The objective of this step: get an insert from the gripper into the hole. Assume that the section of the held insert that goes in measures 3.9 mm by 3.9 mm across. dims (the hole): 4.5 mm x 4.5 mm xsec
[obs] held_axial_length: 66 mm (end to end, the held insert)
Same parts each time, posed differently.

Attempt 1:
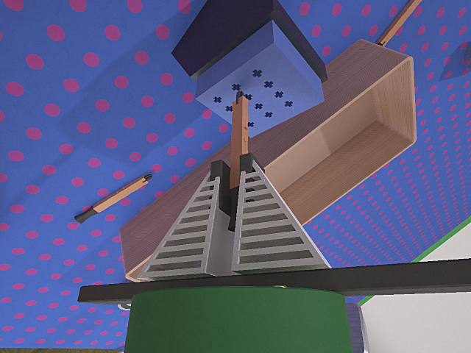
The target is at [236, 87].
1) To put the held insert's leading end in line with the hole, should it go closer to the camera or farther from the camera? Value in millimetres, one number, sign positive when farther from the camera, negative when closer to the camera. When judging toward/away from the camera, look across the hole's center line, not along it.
-1.2
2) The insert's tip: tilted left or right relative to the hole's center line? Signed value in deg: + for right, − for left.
+1
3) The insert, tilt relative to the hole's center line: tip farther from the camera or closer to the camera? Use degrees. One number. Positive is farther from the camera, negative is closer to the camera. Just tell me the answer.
+1
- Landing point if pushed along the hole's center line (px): [240, 89]

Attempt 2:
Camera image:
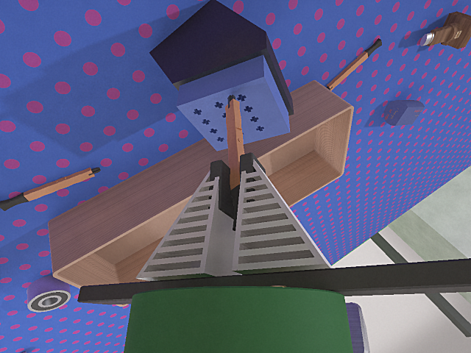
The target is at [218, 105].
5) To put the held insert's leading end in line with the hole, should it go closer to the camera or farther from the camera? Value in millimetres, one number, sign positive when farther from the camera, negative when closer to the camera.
+7.8
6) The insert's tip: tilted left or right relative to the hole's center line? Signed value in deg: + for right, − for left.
-4
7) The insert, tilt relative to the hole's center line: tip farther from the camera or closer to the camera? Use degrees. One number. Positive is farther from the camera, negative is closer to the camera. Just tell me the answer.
+3
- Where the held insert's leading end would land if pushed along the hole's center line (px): [231, 94]
